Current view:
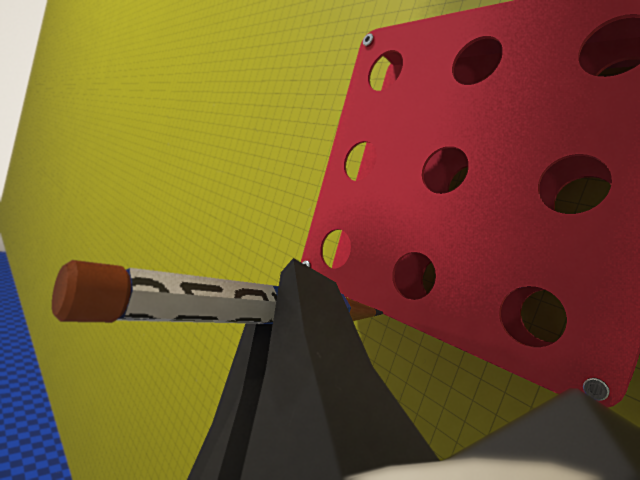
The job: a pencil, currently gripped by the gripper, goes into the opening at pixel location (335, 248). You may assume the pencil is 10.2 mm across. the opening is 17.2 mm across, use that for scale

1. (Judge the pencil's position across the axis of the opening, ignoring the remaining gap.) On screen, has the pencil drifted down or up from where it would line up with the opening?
Down
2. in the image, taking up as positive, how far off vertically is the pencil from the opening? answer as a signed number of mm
-22 mm
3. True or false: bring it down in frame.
False
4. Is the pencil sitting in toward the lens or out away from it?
in
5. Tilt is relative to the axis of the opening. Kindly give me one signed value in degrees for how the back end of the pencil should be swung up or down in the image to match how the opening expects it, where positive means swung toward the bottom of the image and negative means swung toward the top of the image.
+2°
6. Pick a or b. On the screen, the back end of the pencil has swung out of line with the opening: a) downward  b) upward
b
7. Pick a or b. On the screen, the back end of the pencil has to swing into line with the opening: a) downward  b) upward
a
